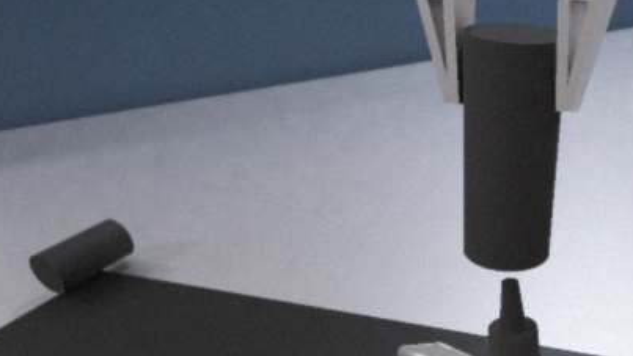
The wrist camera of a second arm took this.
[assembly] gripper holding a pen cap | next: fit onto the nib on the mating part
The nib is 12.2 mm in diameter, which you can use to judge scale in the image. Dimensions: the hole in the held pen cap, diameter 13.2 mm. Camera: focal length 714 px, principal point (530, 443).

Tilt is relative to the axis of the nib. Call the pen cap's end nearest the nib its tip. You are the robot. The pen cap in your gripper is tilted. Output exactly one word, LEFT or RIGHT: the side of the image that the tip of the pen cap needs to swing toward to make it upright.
RIGHT
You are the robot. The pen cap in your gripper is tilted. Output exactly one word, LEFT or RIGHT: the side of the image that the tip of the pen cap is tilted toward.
LEFT
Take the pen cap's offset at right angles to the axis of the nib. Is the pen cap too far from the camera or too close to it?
Too close to the camera, by 3.0 mm.
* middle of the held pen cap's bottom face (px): (506, 253)
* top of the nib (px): (510, 281)
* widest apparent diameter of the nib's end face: 18 px
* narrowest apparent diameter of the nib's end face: 8 px
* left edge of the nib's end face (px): (501, 282)
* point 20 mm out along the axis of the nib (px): (504, 185)
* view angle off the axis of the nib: 62.3°
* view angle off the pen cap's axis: 65.3°
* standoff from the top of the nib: 7.7 mm
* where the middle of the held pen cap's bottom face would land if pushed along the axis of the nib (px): (508, 288)
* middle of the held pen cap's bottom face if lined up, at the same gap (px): (507, 246)
